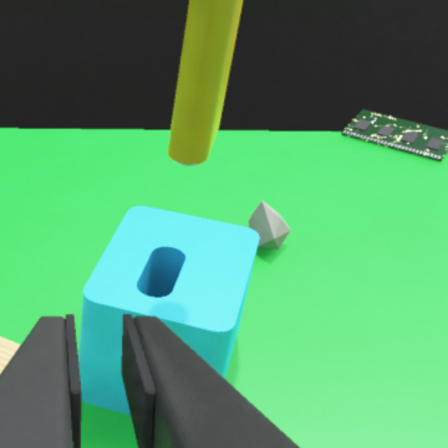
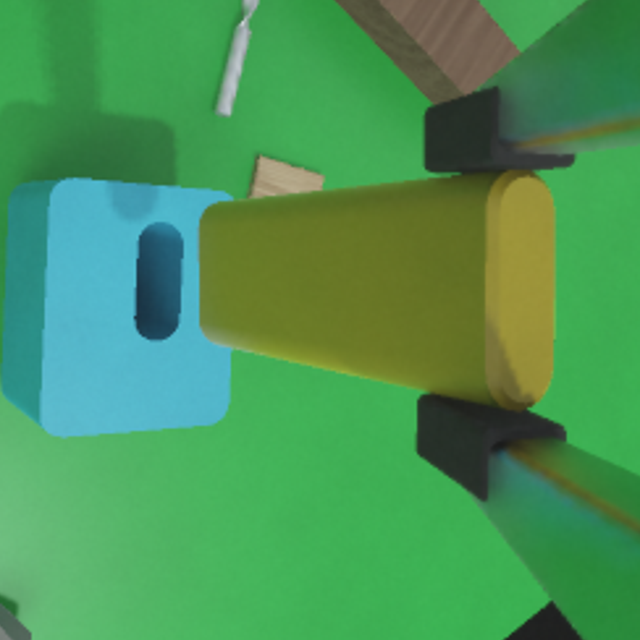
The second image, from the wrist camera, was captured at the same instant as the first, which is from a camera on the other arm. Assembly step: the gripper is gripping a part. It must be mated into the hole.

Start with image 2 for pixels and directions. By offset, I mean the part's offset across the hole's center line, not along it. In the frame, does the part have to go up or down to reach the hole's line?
It has to go down in the frame.
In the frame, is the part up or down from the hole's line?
It's up from the line in the frame.
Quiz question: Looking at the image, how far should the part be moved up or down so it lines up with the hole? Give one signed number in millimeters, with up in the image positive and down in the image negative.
-4 mm
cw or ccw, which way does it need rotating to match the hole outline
cw
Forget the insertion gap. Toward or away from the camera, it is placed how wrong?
Too much toward the camera
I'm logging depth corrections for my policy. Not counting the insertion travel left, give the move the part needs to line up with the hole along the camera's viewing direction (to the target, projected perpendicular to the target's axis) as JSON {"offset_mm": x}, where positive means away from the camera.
{"offset_mm": 5}
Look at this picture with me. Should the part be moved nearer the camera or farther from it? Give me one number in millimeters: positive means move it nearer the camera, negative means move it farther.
-5 mm
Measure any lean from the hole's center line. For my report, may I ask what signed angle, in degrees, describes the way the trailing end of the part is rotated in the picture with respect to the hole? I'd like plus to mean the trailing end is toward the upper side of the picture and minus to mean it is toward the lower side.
+2°
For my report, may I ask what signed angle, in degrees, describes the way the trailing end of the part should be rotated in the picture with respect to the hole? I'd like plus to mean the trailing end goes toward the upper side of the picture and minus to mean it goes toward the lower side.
-2°
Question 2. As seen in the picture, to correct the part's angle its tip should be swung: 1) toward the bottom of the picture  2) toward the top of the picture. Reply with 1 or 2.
2
